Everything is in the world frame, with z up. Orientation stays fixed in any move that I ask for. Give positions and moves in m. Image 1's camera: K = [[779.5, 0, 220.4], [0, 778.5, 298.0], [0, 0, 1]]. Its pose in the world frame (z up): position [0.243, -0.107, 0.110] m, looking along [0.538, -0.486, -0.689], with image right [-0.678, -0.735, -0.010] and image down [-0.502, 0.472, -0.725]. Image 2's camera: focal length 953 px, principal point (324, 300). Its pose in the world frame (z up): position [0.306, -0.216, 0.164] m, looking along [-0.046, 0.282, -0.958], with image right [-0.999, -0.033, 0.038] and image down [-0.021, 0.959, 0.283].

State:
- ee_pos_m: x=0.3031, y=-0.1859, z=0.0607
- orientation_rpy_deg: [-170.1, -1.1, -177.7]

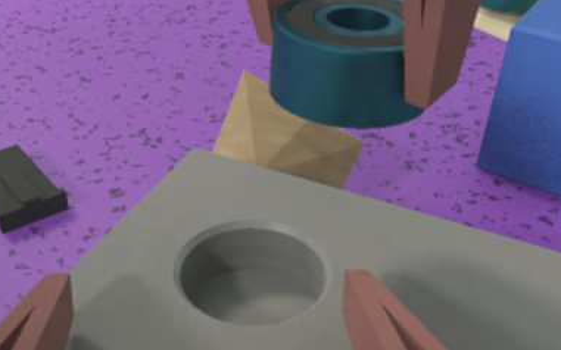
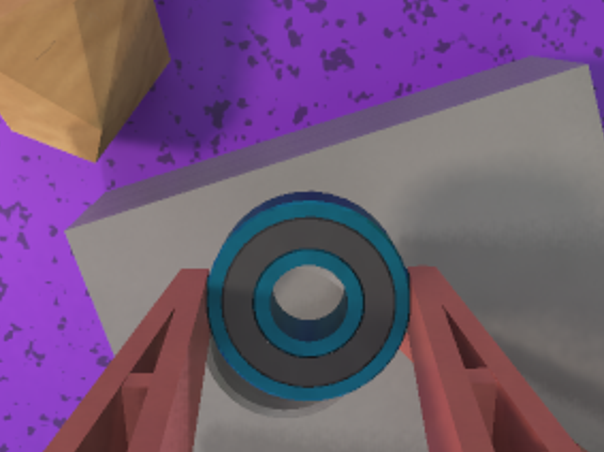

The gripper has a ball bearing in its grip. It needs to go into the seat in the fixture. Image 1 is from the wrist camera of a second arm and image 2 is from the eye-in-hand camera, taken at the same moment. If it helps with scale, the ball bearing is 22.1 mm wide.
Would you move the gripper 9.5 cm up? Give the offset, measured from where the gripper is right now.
x=0.0000, y=0.0000, z=0.0950
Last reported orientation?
[-170.1, -1.1, -177.7]
